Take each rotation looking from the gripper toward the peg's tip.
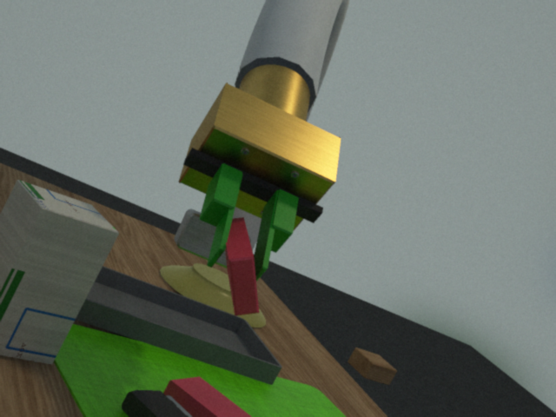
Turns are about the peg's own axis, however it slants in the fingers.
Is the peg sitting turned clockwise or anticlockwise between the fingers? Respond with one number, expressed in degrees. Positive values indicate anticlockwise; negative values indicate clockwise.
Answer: -32
